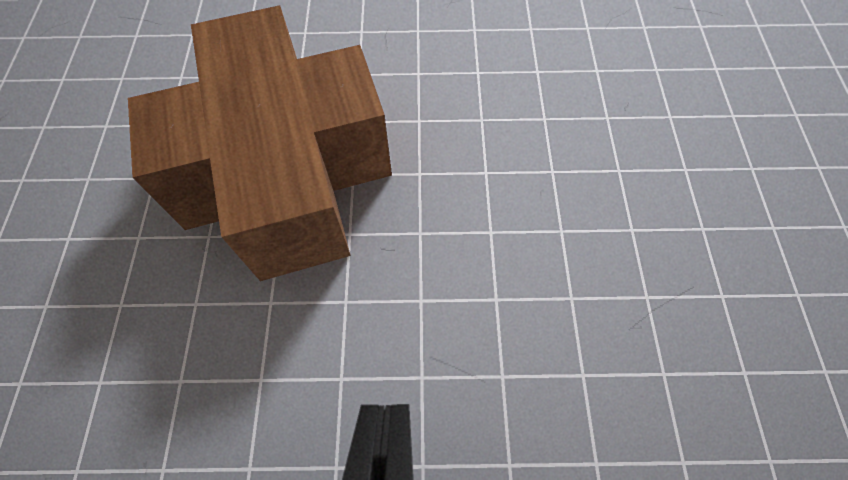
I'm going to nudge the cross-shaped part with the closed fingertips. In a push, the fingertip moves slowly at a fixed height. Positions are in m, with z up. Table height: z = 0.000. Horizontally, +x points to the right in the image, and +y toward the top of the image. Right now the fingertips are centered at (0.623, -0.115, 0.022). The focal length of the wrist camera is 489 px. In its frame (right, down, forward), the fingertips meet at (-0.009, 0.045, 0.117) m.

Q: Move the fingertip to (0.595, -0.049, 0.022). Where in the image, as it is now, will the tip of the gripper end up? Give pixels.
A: (301, 192)

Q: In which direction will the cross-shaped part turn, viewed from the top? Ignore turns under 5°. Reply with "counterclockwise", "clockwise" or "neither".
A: neither

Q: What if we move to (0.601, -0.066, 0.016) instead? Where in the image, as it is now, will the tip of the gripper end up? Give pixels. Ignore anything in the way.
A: (320, 252)
